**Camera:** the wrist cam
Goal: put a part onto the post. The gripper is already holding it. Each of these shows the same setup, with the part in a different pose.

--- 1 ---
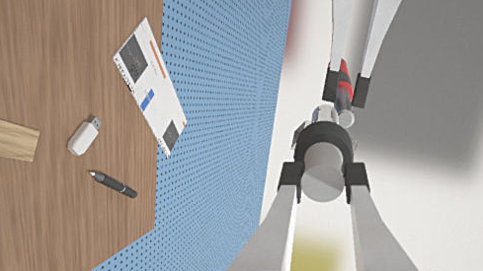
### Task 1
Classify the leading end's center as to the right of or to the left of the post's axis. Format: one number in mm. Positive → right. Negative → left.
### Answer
-13.1
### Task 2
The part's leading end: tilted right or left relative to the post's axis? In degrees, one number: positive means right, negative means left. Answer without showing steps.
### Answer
1

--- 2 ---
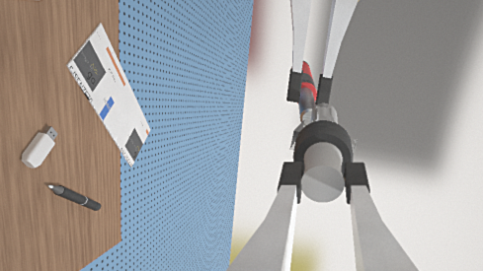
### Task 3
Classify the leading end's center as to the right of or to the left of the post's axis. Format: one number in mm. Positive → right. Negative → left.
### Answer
9.9
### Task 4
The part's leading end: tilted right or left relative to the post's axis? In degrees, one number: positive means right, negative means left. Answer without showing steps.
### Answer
6

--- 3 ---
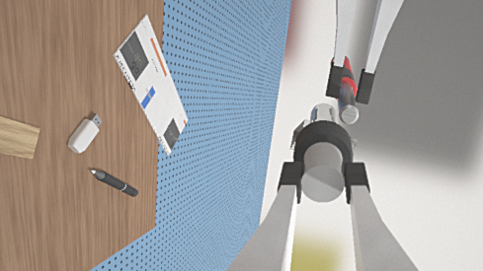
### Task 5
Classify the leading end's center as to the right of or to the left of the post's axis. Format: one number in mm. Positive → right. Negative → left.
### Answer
-16.9
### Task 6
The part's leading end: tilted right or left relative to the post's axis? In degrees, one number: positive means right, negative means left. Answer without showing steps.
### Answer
0
